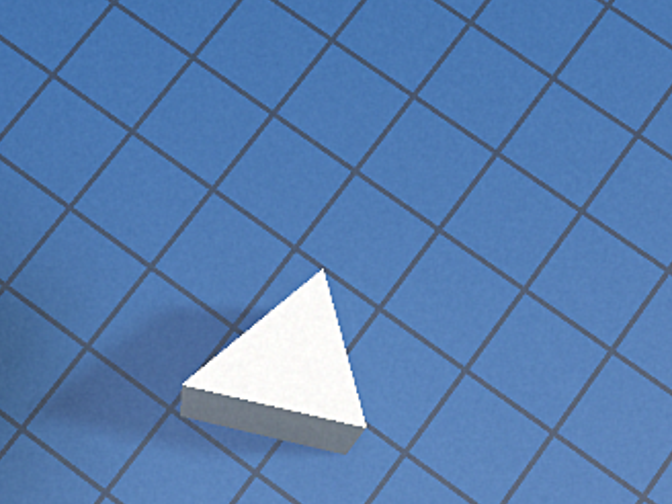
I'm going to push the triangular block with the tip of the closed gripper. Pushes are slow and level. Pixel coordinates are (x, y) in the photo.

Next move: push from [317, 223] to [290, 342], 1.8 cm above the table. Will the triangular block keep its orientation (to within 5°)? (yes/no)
no
